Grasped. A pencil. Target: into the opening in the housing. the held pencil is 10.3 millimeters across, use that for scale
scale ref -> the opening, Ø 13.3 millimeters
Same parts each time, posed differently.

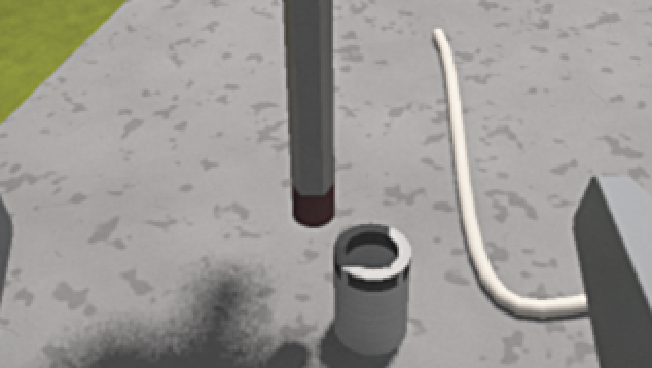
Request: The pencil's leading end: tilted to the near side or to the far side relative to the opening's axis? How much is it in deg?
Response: 0°
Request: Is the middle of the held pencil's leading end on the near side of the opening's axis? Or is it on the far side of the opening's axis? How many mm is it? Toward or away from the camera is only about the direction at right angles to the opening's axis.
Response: 0.7 mm to the far side
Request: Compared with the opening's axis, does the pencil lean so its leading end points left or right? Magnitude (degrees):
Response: 0°
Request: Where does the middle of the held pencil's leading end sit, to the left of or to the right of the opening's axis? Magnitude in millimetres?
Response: 14.0 mm left
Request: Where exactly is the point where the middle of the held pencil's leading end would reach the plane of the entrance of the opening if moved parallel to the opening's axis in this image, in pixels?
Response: (314, 247)

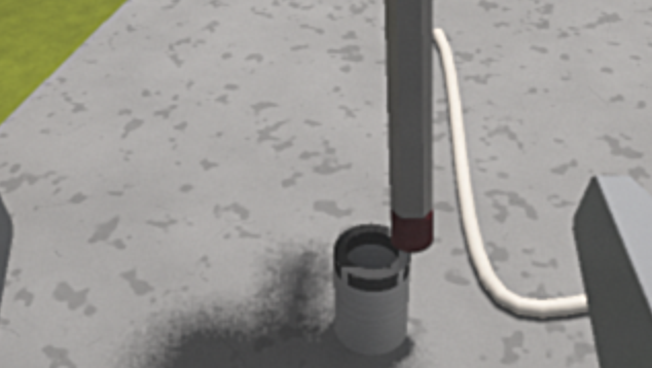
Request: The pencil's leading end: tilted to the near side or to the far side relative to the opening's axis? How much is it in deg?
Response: 7° to the near side
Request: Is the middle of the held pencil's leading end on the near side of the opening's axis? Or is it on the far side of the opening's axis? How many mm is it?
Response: 2.5 mm to the far side
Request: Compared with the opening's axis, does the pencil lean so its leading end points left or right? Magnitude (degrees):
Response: 3° right
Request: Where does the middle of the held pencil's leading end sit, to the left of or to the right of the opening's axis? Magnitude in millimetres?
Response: 9.6 mm right
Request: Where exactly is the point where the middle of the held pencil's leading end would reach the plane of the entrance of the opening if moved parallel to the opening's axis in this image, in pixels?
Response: (412, 245)

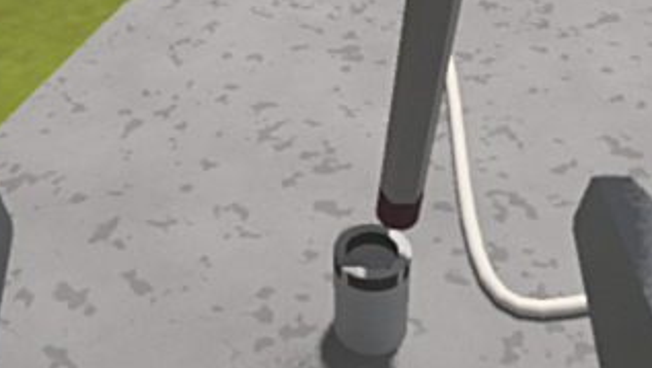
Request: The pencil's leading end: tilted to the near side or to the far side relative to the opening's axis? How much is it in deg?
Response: 12° to the far side
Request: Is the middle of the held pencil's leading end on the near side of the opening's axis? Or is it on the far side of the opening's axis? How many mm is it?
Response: 0.1 mm to the near side
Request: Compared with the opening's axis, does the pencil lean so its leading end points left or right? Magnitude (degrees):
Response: 4° left
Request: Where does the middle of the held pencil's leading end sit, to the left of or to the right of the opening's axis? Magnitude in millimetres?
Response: 5.7 mm right
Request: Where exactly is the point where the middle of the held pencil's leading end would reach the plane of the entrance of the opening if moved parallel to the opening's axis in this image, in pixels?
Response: (395, 251)

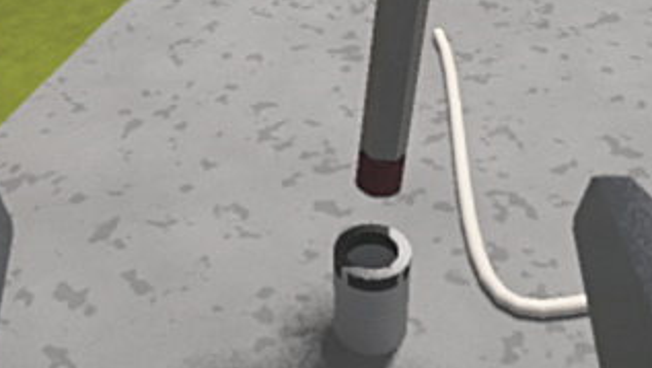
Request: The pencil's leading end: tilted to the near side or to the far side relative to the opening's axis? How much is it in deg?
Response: 4° to the near side
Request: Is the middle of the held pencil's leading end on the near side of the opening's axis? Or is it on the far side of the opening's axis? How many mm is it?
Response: 7.4 mm to the near side
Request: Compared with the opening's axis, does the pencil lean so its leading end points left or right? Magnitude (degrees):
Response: 5° left
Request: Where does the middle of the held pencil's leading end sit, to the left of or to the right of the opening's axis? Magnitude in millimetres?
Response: 1.0 mm right
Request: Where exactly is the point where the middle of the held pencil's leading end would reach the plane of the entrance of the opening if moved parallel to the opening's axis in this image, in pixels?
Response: (375, 272)

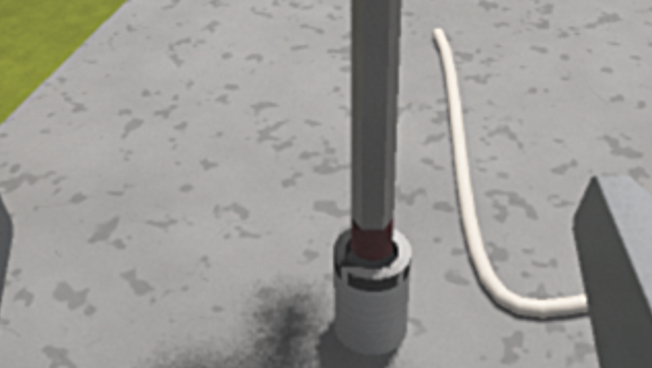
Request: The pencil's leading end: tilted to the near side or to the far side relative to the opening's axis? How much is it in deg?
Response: 0°
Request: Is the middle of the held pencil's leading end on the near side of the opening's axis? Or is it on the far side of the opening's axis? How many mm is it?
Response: 0.3 mm to the far side
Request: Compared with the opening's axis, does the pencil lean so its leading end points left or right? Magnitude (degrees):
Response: 0°
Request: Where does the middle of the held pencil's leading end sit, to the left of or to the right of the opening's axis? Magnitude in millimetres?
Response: 0.1 mm left
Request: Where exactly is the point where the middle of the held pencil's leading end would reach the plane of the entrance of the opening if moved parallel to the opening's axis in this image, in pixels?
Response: (371, 249)

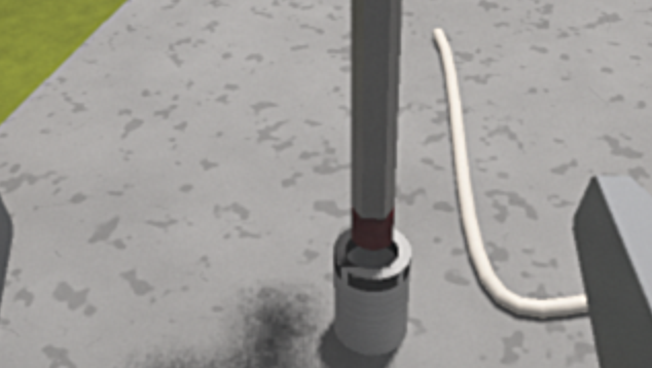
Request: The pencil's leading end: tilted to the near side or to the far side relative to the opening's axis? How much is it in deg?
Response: 0°
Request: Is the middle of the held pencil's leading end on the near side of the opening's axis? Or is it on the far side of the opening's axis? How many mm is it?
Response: 0.0 mm
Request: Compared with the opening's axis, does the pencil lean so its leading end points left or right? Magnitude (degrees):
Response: 0°
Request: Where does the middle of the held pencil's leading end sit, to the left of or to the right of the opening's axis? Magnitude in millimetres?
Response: 0.0 mm
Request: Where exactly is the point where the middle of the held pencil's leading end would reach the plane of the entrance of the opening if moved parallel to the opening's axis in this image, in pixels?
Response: (372, 250)

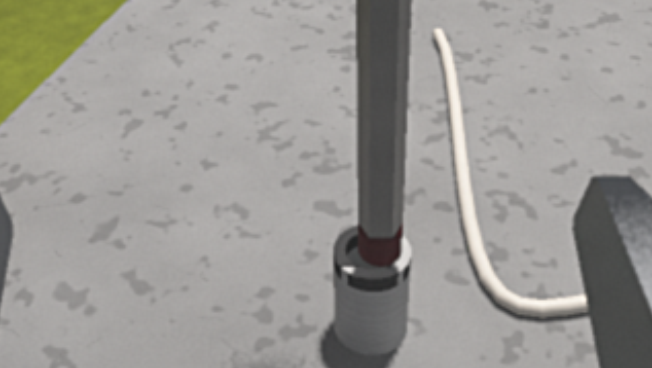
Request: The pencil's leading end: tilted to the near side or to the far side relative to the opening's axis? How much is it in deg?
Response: 6° to the far side
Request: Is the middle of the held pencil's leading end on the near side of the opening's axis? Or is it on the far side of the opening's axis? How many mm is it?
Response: 5.0 mm to the near side
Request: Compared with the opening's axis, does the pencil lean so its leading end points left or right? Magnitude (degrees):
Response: 0°
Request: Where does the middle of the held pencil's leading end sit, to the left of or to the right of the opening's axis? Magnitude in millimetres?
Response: 1.9 mm right
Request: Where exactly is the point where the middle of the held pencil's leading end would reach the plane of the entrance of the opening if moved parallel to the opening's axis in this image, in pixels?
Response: (379, 265)

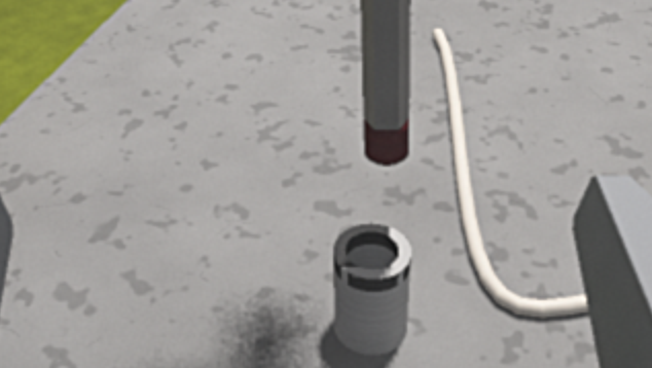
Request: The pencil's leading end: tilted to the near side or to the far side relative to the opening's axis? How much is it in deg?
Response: 0°
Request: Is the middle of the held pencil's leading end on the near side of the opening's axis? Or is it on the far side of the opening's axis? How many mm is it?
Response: 2.7 mm to the far side
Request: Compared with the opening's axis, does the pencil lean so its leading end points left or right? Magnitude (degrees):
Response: 2° right
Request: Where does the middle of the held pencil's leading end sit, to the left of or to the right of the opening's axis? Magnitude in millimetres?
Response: 2.8 mm right
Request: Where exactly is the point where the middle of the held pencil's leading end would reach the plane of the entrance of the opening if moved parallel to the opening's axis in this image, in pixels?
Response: (384, 242)
